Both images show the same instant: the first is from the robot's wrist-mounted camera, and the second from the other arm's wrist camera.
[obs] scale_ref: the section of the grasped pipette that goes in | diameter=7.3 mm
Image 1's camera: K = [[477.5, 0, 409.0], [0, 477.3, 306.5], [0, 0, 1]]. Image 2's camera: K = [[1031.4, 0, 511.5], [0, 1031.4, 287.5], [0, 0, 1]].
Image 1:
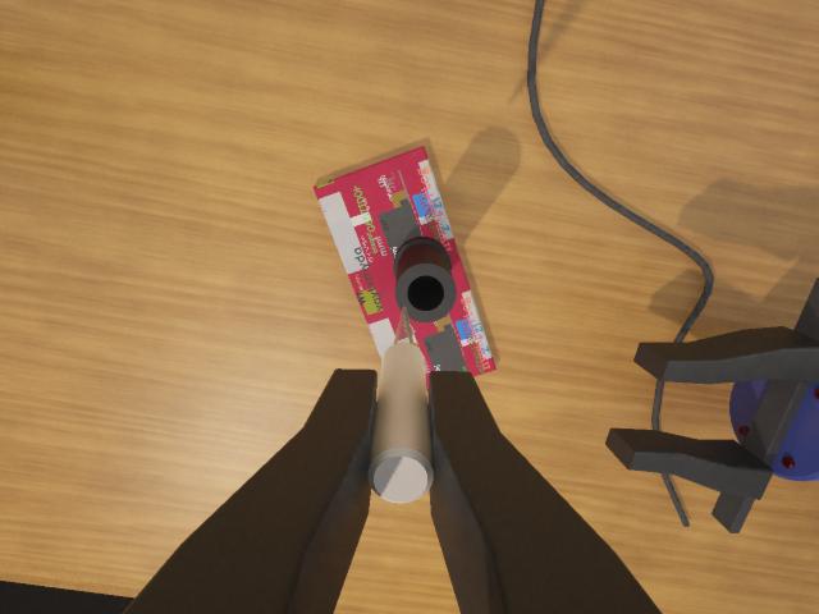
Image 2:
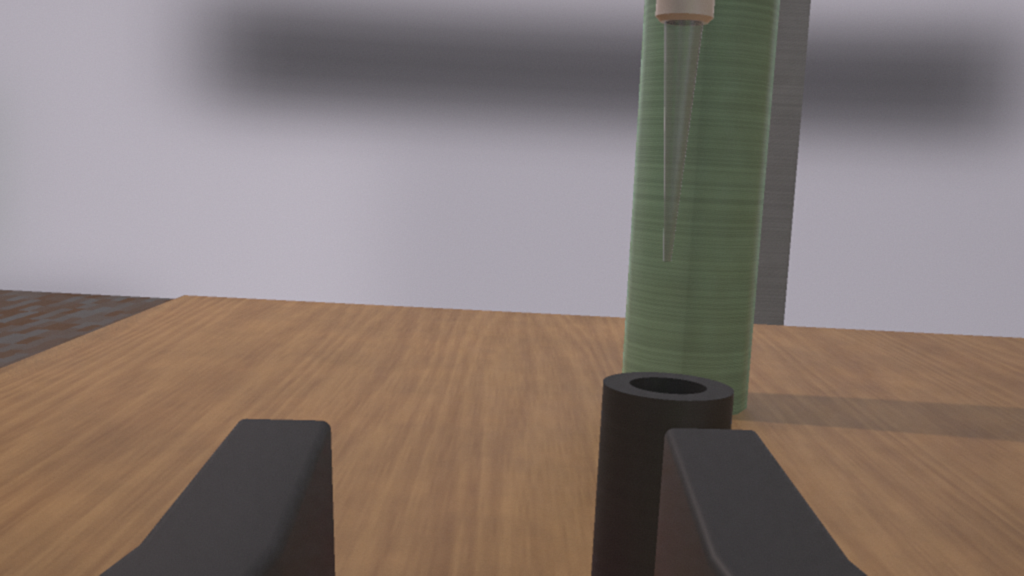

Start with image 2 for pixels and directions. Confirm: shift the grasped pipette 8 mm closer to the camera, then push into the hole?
Yes. It's already straight, so go ahead.
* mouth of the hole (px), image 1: (425, 293)
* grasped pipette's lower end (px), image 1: (404, 308)
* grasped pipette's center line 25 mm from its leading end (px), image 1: (404, 332)
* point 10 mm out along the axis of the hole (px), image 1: (426, 300)
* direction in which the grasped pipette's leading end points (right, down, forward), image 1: [0.00, -0.29, 0.96]
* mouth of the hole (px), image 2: (668, 385)
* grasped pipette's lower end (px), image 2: (667, 261)
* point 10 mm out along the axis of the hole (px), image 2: (671, 333)
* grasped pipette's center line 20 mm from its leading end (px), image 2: (674, 158)
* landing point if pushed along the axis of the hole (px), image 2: (659, 376)
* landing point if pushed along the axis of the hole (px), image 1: (405, 291)
